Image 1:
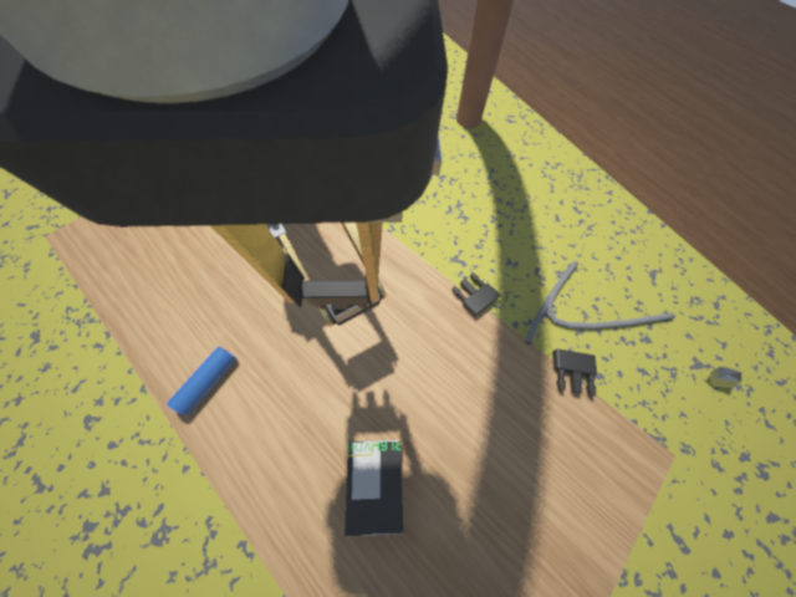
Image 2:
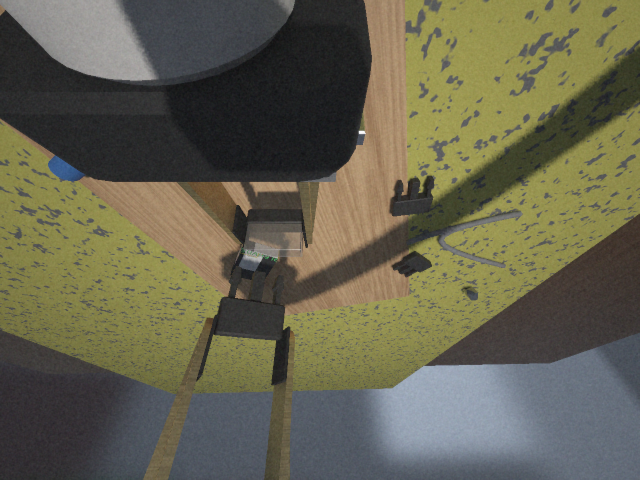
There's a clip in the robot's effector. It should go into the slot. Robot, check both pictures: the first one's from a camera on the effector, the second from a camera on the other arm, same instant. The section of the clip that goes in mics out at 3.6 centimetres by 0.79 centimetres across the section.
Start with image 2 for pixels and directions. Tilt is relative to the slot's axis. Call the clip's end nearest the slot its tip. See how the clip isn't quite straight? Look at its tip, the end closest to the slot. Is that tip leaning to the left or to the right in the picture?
Right
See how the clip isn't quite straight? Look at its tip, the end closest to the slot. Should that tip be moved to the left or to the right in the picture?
Left
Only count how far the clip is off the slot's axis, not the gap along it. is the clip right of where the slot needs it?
no
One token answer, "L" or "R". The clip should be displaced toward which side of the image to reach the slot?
R
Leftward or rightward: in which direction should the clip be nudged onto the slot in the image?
Rightward
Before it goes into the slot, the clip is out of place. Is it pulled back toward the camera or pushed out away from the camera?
Pushed out
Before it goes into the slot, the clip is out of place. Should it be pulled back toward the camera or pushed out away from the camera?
Pulled back
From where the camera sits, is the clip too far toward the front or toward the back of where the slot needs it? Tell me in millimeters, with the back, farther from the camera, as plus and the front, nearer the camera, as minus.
+4 mm
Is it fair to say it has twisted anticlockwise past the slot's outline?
No
